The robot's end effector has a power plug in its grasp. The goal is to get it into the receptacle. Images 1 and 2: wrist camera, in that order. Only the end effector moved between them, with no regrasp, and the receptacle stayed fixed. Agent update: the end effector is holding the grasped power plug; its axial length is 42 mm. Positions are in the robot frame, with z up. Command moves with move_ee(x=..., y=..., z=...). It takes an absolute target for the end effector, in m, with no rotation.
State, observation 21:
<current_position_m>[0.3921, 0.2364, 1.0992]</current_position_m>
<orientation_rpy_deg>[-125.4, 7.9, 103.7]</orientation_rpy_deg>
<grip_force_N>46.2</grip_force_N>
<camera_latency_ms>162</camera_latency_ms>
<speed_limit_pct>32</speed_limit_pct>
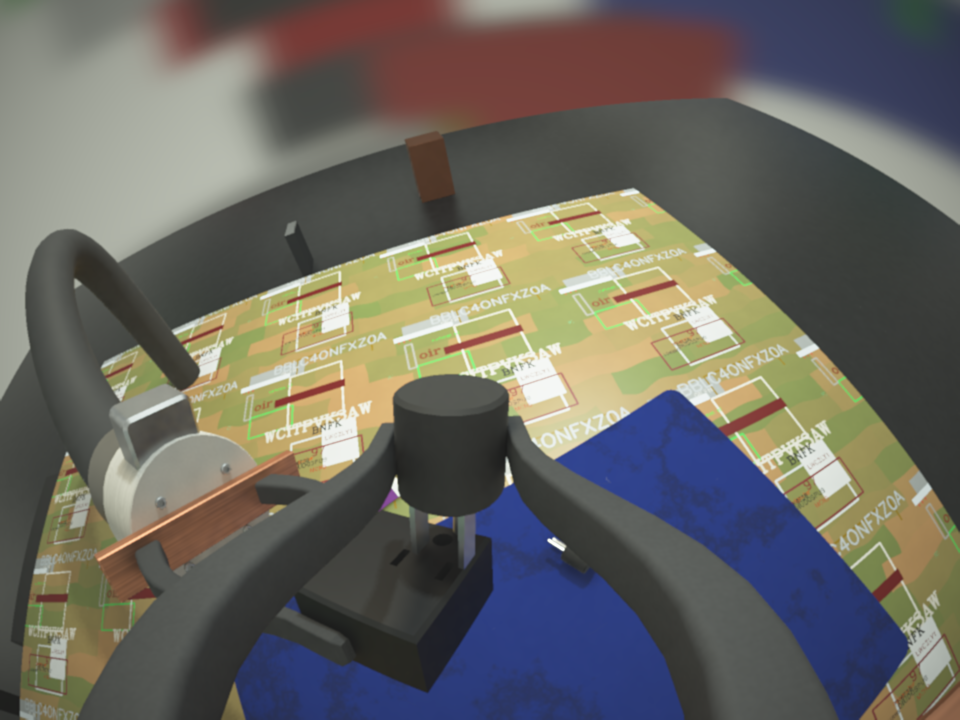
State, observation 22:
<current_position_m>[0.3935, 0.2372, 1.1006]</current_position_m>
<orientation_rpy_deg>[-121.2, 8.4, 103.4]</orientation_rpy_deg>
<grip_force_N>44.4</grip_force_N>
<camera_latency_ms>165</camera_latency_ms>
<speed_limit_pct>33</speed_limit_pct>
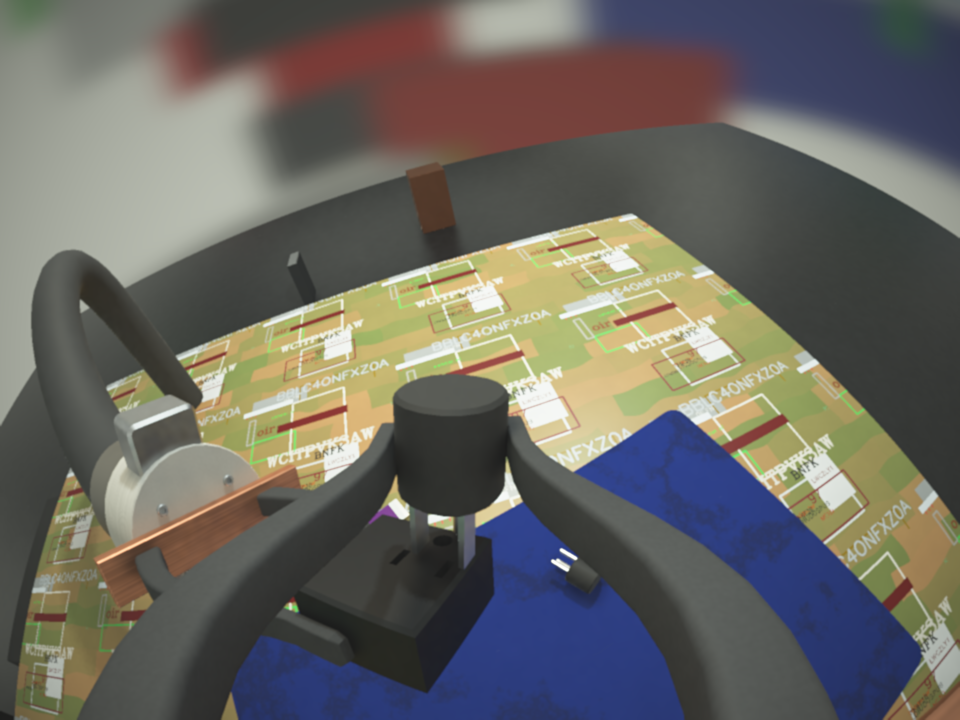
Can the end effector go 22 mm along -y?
move_ee(x=0.3935, y=0.2152, z=1.1006)
